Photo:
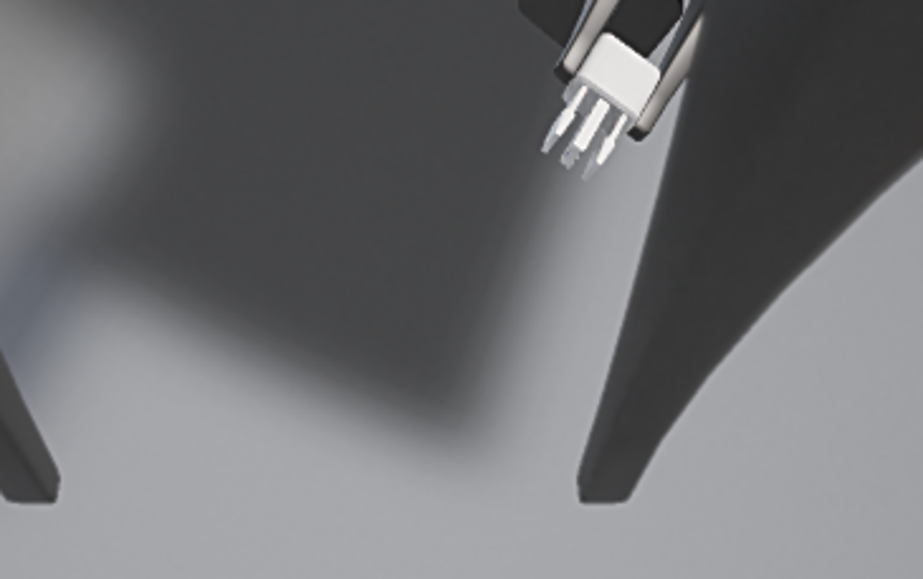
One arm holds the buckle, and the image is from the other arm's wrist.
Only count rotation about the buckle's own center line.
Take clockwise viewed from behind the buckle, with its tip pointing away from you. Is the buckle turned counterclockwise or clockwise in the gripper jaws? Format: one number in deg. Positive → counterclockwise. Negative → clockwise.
-4
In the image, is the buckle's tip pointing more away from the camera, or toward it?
Toward
